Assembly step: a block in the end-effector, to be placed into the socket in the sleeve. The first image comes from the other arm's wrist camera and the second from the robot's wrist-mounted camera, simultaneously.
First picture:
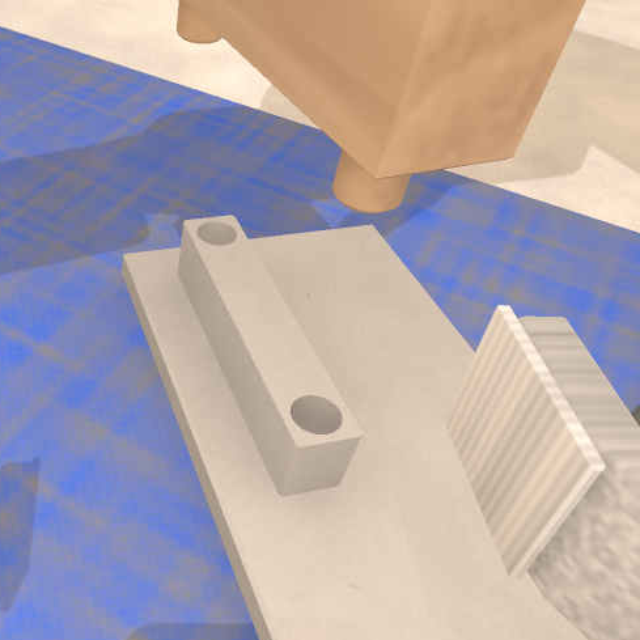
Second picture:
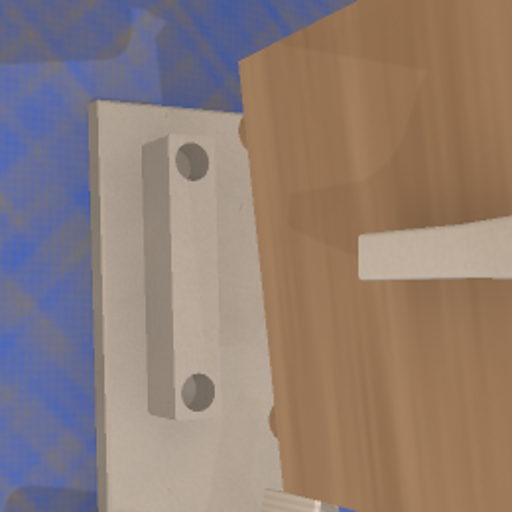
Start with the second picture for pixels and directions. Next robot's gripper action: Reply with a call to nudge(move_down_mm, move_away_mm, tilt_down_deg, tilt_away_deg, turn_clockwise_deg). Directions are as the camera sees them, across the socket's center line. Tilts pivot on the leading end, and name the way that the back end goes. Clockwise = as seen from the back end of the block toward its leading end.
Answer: nudge(-0.9, 6.6, 1, 0, 4)
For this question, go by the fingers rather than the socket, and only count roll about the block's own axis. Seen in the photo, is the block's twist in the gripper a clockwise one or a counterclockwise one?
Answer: It's a counterclockwise twist.
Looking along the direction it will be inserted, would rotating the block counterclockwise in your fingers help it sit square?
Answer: No
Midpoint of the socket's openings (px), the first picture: [260, 312]
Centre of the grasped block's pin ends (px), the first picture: [269, 103]
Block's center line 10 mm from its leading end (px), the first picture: [284, 21]
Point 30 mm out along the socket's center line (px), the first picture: [298, 151]
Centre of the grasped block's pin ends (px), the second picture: [270, 276]
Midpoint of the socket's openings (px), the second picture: [195, 277]
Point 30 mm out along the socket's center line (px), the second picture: [276, 270]
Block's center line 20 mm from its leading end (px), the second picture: [346, 268]
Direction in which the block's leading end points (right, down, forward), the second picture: [-0.50, 0.04, 0.86]
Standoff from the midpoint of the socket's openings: 38.1 mm
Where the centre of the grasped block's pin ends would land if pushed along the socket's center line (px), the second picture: [166, 283]
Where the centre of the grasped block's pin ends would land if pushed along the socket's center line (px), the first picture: [226, 322]
